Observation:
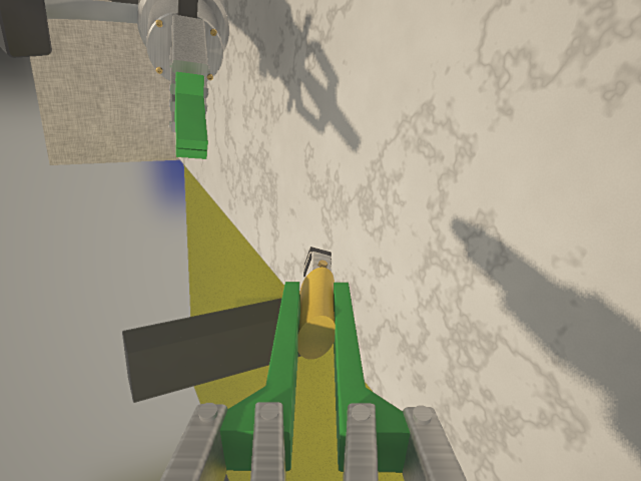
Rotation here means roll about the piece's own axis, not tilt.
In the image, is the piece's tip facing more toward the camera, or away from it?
away
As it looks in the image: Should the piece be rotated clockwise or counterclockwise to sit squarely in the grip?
counterclockwise
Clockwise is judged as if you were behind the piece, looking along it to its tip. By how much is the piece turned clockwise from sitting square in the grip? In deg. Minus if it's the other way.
17
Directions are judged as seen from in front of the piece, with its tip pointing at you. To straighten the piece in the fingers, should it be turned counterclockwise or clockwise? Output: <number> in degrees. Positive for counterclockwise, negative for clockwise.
-17
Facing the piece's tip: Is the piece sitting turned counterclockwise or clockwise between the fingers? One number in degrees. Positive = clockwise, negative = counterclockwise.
-17
